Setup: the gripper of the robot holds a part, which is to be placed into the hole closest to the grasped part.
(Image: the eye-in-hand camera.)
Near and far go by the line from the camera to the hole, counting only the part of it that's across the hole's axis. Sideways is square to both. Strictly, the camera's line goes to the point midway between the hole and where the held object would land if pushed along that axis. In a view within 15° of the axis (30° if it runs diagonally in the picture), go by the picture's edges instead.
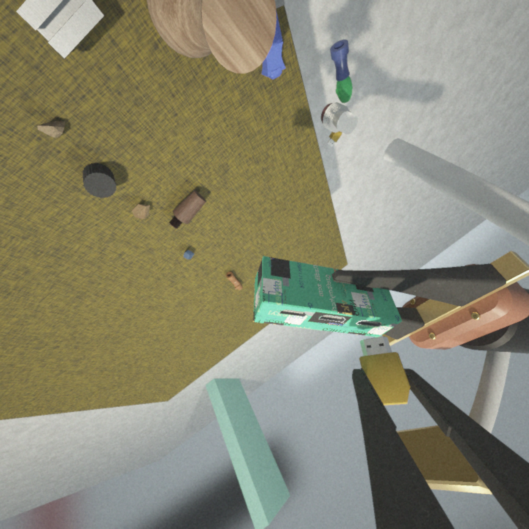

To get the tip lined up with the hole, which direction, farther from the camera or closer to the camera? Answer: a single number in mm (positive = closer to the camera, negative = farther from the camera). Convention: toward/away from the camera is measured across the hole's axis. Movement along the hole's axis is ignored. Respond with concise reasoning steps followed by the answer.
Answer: Tip at (373, 339), hole at (369, 323)
Gap along the axis ≈ 9.8 mm
Pushed straight in, it lands at (367, 322)
Its miss has a component of 1.3 px closer to the camera
Scale that way ≈ 0.77 px/mm
Offset = 1.3 / 0.77 = 1.7 mm
=> -1.7

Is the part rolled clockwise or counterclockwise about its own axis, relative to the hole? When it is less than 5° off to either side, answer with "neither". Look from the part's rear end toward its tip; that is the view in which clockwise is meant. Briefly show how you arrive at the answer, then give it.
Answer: Across its tip, its midline runs from (359, 341) to (387, 336)
Matched to the hole, that would run from (361, 337) to (384, 340)
So it's rolled about 40° counterclockwise
=> Counterclockwise
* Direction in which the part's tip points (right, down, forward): [0.00, -0.78, 0.62]
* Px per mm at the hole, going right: 1.9
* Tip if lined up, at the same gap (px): (375, 340)
